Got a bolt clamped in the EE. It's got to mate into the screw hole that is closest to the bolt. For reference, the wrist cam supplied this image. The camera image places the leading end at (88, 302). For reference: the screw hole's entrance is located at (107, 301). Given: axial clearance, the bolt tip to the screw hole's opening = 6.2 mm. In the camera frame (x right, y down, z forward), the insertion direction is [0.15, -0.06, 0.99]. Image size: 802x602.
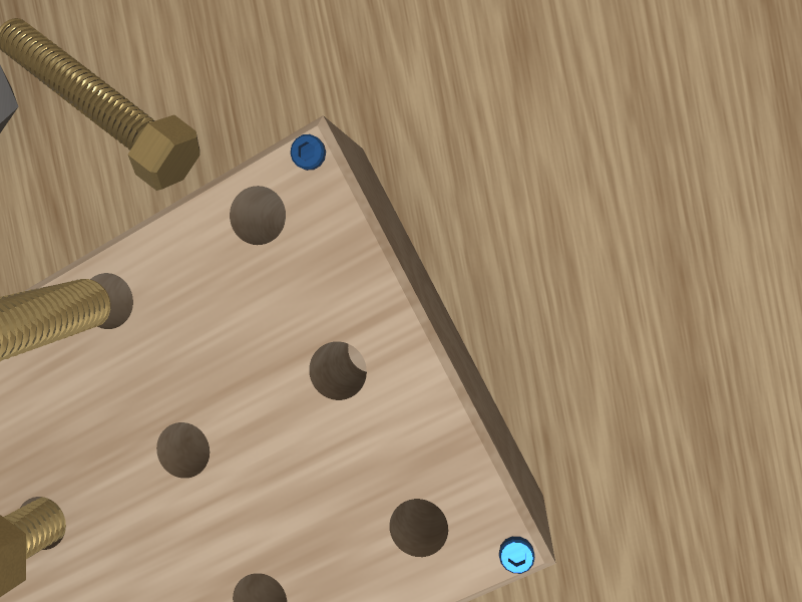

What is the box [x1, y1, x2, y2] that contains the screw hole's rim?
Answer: [81, 273, 133, 329]
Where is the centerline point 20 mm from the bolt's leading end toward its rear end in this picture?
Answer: (15, 324)
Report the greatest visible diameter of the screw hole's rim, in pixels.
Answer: 56 px
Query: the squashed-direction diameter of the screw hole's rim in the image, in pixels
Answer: 51 px
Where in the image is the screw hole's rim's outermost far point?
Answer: (81, 303)
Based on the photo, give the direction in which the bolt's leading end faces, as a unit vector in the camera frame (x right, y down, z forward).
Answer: [0.14, -0.17, 0.97]
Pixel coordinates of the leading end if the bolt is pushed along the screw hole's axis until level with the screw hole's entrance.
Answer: (107, 301)
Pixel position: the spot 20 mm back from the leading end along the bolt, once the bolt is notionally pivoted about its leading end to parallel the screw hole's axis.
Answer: (13, 310)
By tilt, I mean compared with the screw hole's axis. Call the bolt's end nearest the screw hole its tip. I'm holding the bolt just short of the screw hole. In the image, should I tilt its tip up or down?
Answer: Down
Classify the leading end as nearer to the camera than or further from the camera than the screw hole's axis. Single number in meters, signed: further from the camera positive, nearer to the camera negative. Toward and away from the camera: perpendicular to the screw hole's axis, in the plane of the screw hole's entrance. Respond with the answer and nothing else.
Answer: 0.000
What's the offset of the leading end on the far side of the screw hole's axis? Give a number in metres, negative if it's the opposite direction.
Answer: 0.000
